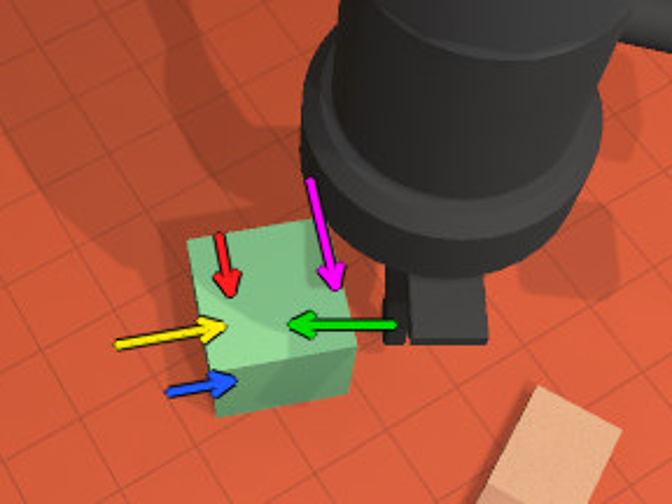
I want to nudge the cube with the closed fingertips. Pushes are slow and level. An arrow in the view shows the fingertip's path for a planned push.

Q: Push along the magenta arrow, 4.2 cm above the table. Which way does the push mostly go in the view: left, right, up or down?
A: down

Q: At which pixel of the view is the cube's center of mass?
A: (269, 319)

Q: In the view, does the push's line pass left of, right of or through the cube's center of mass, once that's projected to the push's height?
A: Right of it

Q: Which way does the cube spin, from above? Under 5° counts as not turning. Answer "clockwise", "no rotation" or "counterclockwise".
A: clockwise
